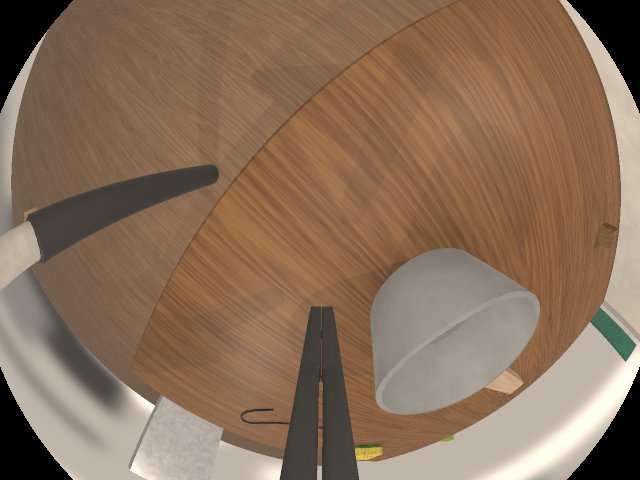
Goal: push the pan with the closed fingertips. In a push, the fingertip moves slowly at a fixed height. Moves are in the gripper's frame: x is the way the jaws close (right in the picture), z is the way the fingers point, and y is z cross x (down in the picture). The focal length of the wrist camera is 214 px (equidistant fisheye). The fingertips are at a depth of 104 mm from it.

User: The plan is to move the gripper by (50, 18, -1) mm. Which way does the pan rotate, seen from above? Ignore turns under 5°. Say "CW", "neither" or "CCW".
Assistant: neither
